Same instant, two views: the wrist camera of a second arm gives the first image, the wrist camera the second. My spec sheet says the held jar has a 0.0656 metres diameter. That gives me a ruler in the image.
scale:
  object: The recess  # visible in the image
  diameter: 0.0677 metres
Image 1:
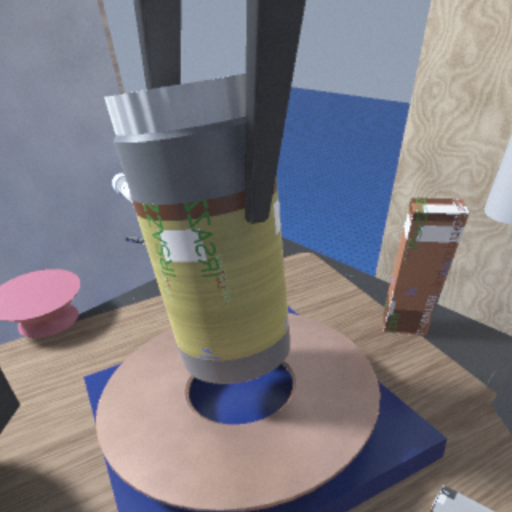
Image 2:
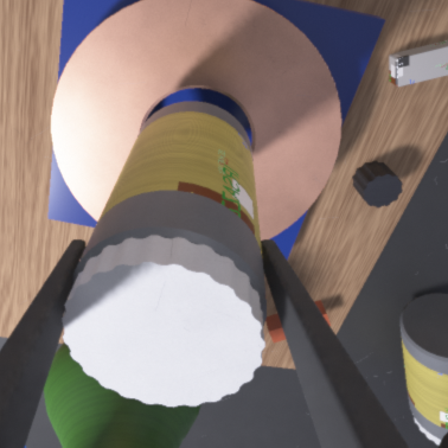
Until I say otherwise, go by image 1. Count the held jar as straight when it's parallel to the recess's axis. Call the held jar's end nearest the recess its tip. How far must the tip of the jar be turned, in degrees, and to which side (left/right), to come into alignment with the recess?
2.0 degrees, left
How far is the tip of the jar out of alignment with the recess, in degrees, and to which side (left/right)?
2.0 degrees, right
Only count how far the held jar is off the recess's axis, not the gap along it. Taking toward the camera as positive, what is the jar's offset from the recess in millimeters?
-3.0 mm
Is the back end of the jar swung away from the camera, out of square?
Yes
